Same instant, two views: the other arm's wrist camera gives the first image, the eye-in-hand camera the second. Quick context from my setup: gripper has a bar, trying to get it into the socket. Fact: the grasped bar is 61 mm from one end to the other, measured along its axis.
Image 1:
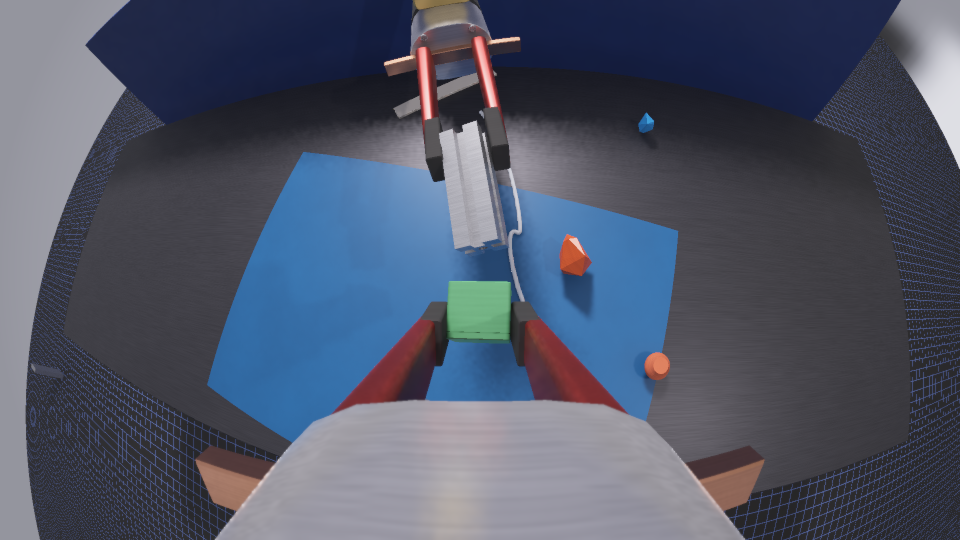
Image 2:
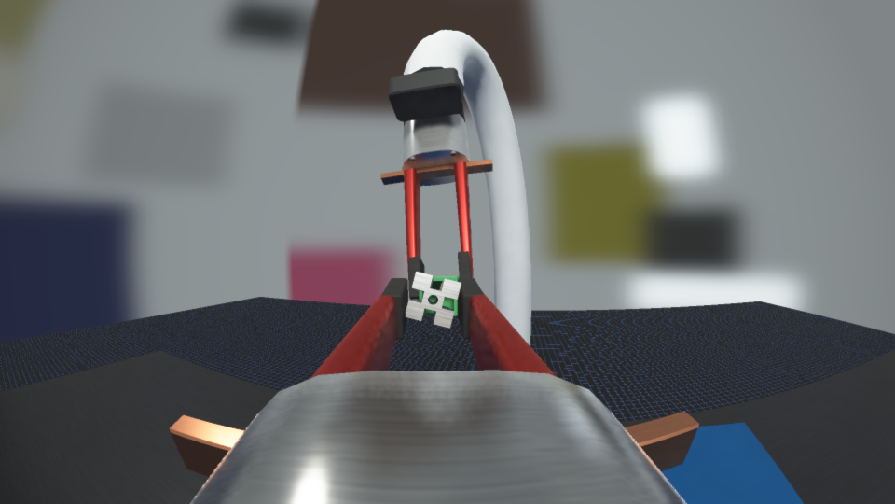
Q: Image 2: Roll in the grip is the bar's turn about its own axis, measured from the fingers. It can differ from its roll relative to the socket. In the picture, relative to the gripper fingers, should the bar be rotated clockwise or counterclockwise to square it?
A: It should be rotated counterclockwise.

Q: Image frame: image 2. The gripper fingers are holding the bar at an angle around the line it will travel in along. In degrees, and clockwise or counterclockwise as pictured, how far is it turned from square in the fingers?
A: 14 degrees, clockwise

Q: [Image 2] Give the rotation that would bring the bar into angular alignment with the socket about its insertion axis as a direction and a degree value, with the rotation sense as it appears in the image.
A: anticlockwise 14 deg

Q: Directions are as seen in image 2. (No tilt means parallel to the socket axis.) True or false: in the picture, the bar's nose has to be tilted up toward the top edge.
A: True

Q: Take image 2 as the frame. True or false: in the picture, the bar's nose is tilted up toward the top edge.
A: False

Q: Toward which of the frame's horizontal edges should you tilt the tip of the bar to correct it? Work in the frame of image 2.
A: Toward the top edge

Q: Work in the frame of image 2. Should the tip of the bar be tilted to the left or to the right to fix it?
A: The tip should be tilted to the right.
